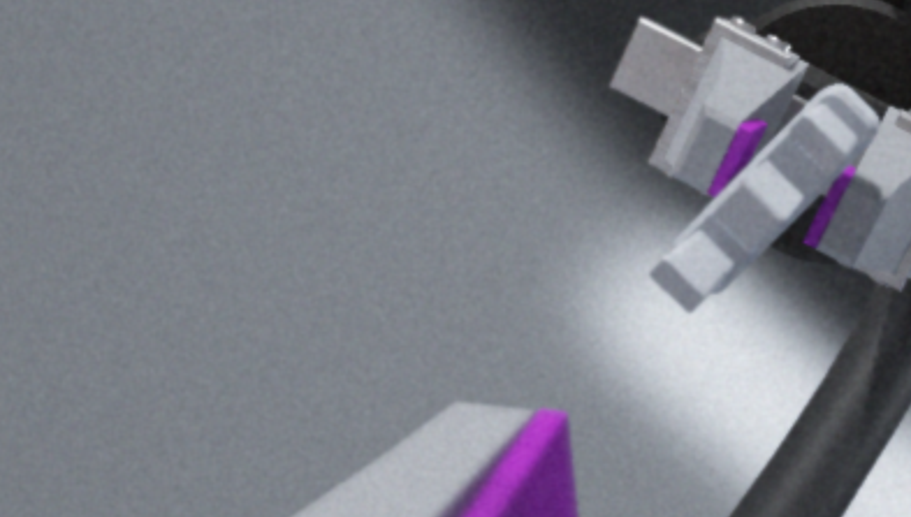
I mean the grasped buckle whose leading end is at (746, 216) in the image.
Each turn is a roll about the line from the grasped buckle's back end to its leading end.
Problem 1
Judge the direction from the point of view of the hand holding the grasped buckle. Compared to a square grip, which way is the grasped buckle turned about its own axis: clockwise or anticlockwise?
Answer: Anticlockwise
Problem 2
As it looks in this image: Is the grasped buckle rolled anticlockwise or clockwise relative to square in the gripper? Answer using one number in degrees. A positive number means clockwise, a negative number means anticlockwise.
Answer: 18
